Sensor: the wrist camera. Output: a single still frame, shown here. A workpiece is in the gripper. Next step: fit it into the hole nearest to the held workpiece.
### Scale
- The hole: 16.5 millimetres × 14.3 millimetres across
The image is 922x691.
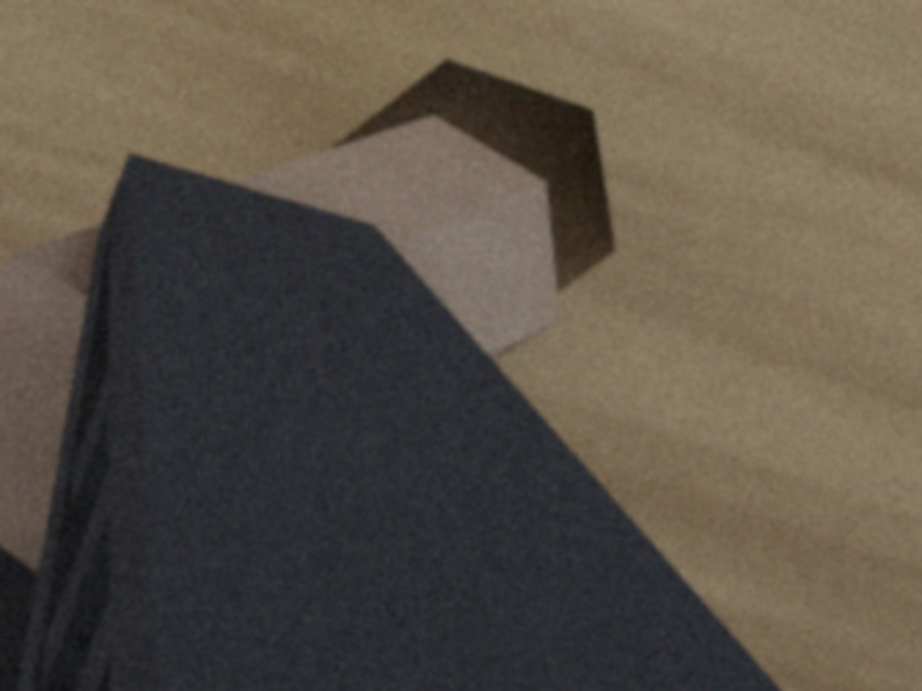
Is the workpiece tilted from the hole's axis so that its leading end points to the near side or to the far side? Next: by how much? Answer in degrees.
far side, 12°
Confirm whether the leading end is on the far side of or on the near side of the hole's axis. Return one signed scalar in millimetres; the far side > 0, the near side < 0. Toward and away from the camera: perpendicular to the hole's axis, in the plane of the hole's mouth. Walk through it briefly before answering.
Leading end at [447, 250], hole at [472, 201]
Gap along the axis ≈ 3.9 mm
Pushed straight in, it lands at [447, 220]
Its miss has a component of 18.1 px to the far side
Scale that way ≈ 17.14 px/mm
Offset = 18.1 / 17.14 = 1.1 mm
Final answer: +1.1
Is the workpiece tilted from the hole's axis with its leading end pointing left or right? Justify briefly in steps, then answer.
Leading end at [447, 250]
30 mm back along its center line: [92, 400]
If it were straight, that would be at [450, 560]
The difference has a component of 358.6 px left
At about 24.25 px/mm, that's 358.6 / 24.25 = 14.8 mm
Its tail end leans asin(14.8 / 30) = 30° that way, so its leading end points right
Final answer: right
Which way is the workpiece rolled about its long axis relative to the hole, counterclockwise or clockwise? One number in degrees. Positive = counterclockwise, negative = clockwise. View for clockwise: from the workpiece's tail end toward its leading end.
0
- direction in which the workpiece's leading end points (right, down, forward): [0.50, -0.16, 0.85]
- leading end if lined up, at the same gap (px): [473, 231]
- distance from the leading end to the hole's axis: 1.7 mm
